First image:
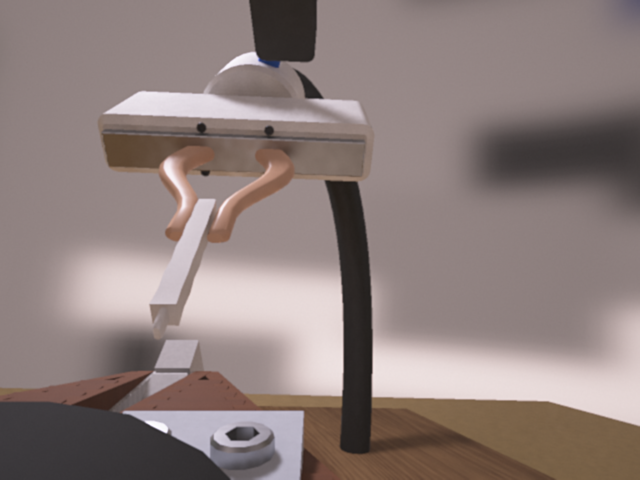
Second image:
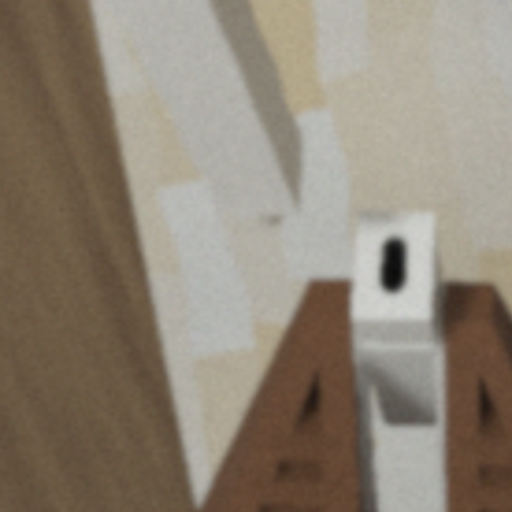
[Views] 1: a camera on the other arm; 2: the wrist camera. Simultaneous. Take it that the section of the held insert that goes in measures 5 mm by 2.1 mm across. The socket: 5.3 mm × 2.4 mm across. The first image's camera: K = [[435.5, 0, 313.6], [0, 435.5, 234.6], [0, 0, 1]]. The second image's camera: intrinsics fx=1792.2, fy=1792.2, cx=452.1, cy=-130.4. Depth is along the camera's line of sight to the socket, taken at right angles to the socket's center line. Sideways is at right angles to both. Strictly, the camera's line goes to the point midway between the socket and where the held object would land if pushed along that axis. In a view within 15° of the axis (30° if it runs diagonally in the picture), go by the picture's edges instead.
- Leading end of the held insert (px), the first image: [156, 333]
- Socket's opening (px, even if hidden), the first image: [185, 356]
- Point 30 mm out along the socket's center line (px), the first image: [213, 277]
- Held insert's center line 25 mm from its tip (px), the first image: [180, 274]
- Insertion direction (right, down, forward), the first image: [0.00, 0.50, -0.87]
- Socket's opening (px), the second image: [393, 265]
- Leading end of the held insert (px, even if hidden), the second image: [275, 205]
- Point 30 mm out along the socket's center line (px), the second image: [366, 137]
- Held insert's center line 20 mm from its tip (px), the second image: [233, 112]
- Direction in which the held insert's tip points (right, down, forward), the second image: [0.08, 0.52, 0.85]
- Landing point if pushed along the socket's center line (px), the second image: [288, 241]
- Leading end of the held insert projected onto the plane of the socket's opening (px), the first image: [143, 363]
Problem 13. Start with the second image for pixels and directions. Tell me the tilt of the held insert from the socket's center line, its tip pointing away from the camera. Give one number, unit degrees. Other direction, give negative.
-1
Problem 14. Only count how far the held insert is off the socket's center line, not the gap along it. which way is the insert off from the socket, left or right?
left
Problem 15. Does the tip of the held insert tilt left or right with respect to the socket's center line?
Right
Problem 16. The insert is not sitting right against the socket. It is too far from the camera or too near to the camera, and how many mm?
Too far from the camera, by 5 mm.
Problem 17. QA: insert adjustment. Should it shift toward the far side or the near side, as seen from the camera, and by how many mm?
Near side, 5 mm
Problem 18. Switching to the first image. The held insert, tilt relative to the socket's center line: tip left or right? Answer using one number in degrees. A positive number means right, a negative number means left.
2
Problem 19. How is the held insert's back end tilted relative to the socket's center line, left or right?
Left
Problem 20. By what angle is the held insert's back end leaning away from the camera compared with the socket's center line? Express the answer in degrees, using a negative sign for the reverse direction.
1
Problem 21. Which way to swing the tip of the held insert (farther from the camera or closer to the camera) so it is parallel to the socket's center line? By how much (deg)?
1° farther
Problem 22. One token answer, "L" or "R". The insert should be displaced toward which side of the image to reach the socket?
R
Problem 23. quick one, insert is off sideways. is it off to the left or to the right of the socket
to the left
